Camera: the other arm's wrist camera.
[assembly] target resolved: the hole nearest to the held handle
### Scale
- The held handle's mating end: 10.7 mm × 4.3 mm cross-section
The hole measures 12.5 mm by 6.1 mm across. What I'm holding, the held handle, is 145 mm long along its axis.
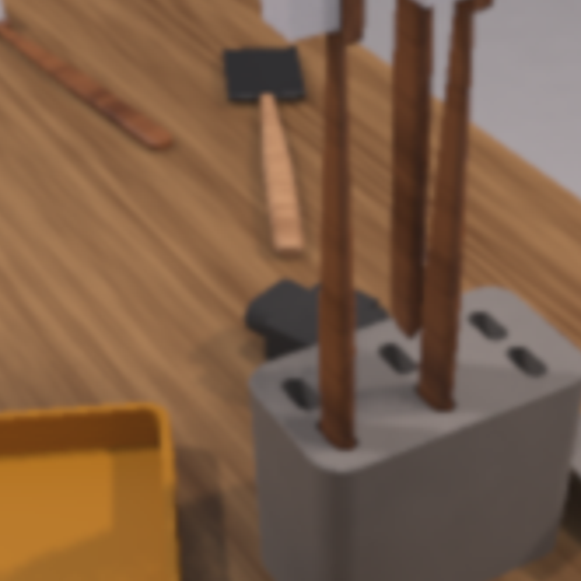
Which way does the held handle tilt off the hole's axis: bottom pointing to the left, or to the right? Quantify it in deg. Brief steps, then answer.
Bottom at (406, 330)
50 mm back along its center line: (411, 108)
If it were straight, that would be at (417, 107)
The difference has a component of 5.9 px to the left
At about 5.32 px/mm, that's 5.9 / 5.32 = 1.1 mm
Its back end leans asin(1.1 / 50) = 1° that way, so its bottom points to the right
=> Right, 1 deg

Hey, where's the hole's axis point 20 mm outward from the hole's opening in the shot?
(400, 282)

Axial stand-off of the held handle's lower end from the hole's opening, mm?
10.9 mm

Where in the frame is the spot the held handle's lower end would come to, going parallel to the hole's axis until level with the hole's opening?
(404, 371)

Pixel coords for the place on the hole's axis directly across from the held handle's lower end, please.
(399, 318)
